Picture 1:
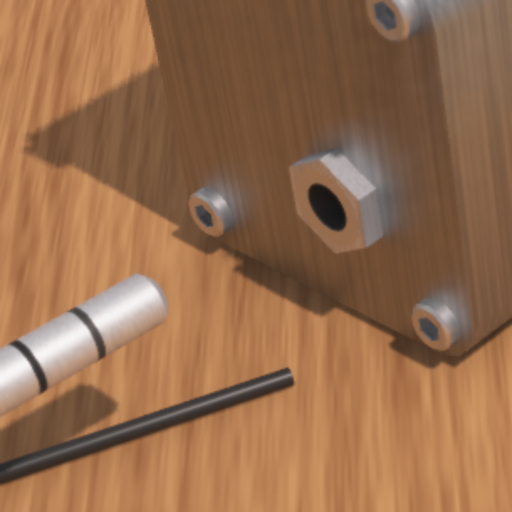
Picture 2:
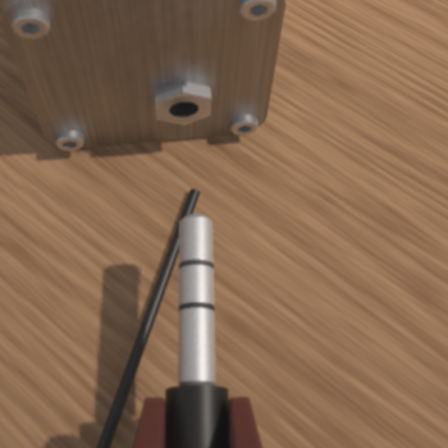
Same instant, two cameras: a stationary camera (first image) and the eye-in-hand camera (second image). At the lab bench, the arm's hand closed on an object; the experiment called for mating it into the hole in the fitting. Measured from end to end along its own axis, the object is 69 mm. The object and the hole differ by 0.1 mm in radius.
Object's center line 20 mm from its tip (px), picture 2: (196,327)
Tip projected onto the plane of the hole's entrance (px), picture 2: (183,102)
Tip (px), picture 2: (195,218)
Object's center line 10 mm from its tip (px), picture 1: (80,337)
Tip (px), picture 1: (156,294)
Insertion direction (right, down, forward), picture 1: [0.62, -0.50, 0.60]
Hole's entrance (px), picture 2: (183,109)
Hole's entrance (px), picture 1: (327,207)
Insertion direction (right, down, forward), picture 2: [-0.10, -0.83, 0.56]
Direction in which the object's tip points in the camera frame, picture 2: [0.00, -0.84, 0.55]
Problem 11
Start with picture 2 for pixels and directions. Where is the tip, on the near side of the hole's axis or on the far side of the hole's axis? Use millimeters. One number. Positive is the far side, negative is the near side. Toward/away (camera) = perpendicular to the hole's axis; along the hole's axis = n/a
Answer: -3.0
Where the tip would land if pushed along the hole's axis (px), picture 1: (323,186)
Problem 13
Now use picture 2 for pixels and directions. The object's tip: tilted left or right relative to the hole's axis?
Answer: Right
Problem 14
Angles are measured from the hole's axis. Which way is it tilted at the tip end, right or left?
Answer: right
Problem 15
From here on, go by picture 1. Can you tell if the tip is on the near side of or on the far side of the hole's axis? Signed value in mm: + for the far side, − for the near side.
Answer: -2.0
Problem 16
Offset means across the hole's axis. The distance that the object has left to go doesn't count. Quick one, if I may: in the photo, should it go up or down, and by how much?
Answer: Down, 2.3 mm
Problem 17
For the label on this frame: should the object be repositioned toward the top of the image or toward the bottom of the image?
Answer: Bottom
